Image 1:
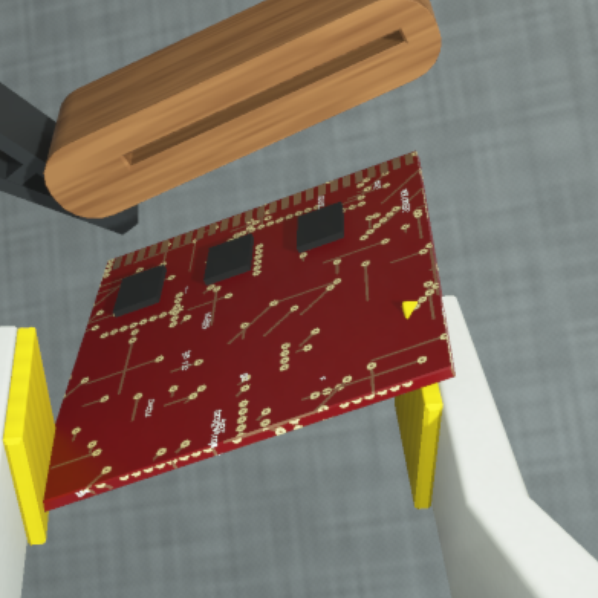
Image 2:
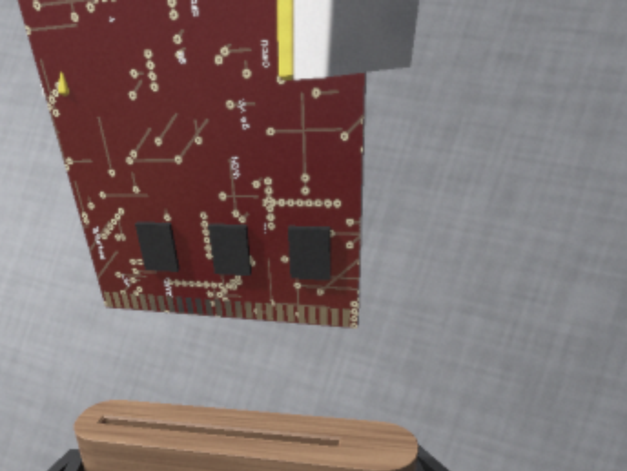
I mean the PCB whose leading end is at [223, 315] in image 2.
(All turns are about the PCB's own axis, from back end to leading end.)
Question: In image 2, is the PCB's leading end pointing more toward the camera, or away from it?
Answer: away

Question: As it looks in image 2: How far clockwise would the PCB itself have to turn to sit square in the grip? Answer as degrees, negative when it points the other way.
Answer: +21
